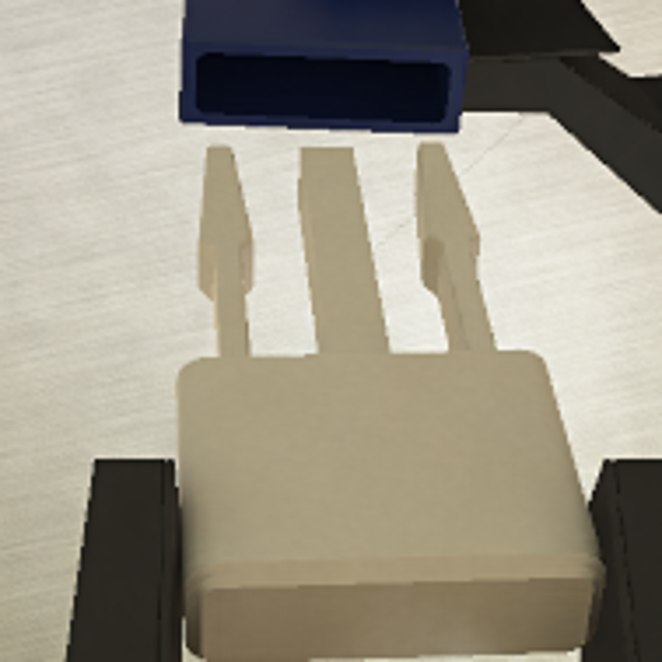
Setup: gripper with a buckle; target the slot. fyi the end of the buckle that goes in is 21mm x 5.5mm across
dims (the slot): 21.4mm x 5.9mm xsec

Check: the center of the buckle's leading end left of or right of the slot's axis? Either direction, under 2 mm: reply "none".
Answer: none
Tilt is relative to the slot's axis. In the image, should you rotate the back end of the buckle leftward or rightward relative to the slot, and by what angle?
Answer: Leftward, 3°
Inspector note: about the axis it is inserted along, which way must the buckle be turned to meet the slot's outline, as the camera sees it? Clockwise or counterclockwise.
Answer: clockwise
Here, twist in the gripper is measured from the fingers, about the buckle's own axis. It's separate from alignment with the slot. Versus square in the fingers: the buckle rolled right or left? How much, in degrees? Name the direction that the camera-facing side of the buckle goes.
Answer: 1° right
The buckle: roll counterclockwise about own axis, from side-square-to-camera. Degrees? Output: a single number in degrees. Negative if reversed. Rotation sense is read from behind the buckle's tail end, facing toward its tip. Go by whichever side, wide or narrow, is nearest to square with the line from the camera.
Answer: -10
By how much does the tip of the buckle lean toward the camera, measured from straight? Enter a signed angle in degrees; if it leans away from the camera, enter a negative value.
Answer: 4°
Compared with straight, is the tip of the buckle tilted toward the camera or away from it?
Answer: The tip is tilted 4° toward the camera.
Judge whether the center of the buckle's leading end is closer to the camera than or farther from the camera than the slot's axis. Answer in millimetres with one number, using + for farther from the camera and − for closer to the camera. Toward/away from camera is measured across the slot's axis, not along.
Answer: 1.8
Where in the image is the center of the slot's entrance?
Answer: (322, 88)
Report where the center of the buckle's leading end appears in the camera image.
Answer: (324, 172)
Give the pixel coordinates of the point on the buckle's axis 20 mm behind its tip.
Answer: (349, 331)
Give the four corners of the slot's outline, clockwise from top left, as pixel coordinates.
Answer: (196, 52), (452, 63), (445, 123), (194, 113)
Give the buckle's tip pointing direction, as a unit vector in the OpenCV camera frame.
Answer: [-0.05, -0.56, 0.83]
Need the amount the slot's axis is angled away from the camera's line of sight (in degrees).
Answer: 29
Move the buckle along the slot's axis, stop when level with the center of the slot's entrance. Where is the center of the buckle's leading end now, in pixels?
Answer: (320, 106)
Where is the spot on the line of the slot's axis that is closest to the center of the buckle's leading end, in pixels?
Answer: (326, 153)
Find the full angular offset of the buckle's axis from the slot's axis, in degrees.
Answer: 5
